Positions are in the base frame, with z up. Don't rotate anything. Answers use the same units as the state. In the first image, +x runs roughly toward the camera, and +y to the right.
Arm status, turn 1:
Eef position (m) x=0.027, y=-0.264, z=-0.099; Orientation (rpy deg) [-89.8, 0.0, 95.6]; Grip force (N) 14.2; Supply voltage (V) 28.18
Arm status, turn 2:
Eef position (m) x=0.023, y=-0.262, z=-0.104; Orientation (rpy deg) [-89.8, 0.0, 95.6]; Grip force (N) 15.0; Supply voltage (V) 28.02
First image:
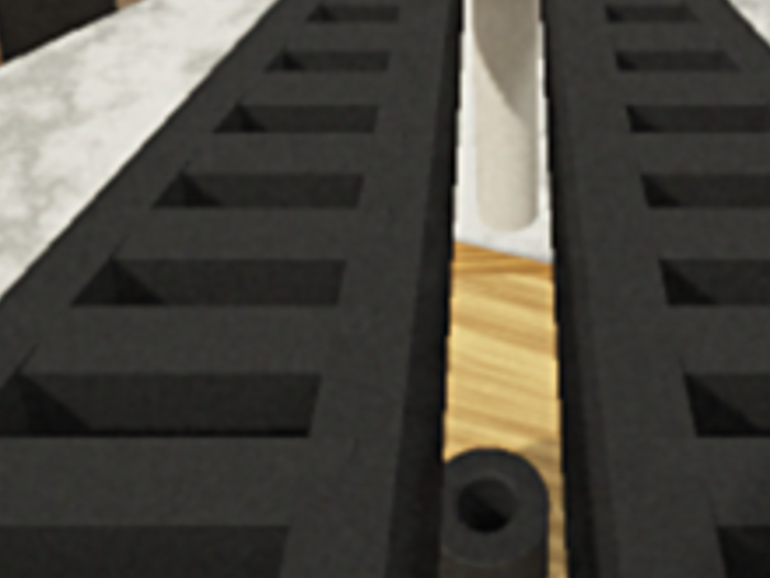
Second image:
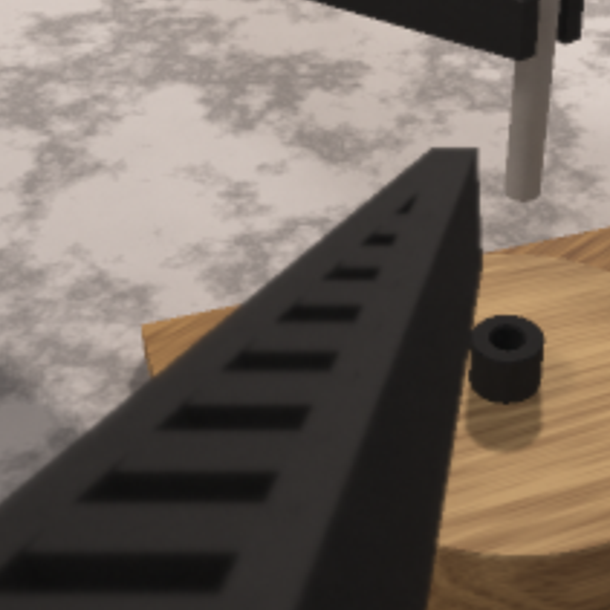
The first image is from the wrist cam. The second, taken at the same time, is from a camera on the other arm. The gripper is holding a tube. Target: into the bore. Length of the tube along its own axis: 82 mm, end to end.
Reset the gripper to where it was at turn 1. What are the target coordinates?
x=0.027, y=-0.264, z=-0.099
